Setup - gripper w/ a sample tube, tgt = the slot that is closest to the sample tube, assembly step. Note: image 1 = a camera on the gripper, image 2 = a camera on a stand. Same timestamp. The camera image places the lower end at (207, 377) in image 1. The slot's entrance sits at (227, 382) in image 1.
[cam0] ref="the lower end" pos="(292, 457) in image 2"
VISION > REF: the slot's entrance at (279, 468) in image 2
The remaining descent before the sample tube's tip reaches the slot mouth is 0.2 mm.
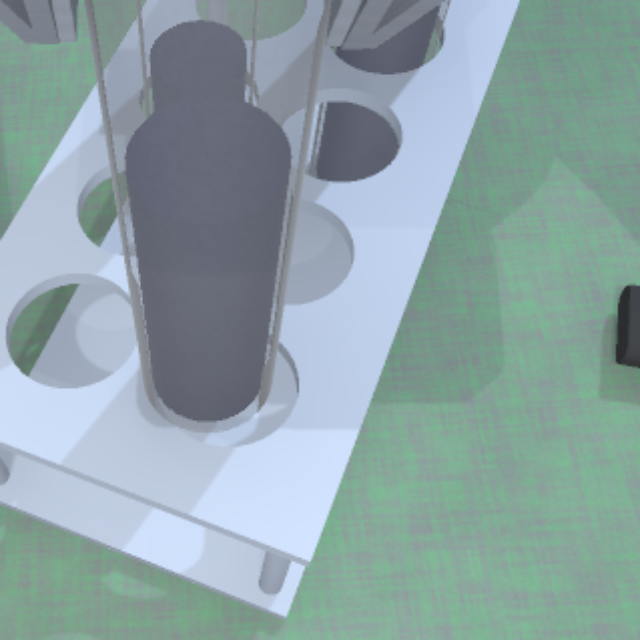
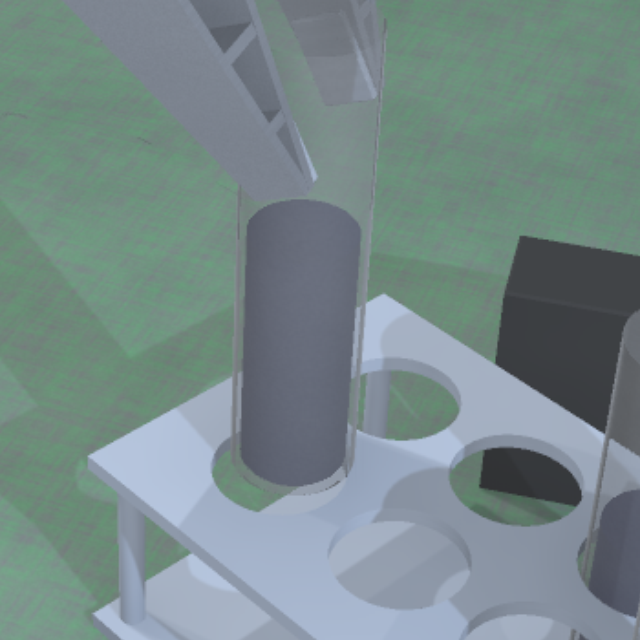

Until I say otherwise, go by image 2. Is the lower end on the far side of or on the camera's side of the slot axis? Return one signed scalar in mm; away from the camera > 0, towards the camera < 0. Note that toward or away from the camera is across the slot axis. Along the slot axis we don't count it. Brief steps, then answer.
Image 2: lower end at (292, 457), slot at (279, 468)
Image 1: lower end at (207, 377), slot at (227, 382)
Let g be the gap along the axis, d the offset away from image 2's camera, and s the offset to the right in image 2
s ≈ 2.3 mm
In image 2 it looks 2.0 mm out along the axis: 0.75 g + 0.66 d = 2.0
In image 1 it looks -3.5 mm across the axis (right is positive): -0.9 d - 0.44 s = -3.5
Solving: g = 0.2 mm, d = 2.8 mm
=> 2.8
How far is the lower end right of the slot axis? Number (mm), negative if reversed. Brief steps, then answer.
Lower end at (292, 457), slot at (279, 468)
Gap along the axis ≈ 0.2 mm
Pushed straight in, it lands at (292, 458)
Its miss has a component of 12.3 px right
Scale that way ≈ 5.48 px/mm
Offset = 12.3 / 5.48 = 2.2 mm
=> 2.2
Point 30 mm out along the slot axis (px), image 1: (232, 275)
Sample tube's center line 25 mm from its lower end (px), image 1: (207, 291)
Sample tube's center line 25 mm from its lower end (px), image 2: (297, 350)
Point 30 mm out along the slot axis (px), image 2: (285, 337)
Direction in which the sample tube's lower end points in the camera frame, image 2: [-0.06, 0.81, 0.58]
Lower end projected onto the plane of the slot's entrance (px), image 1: (207, 378)
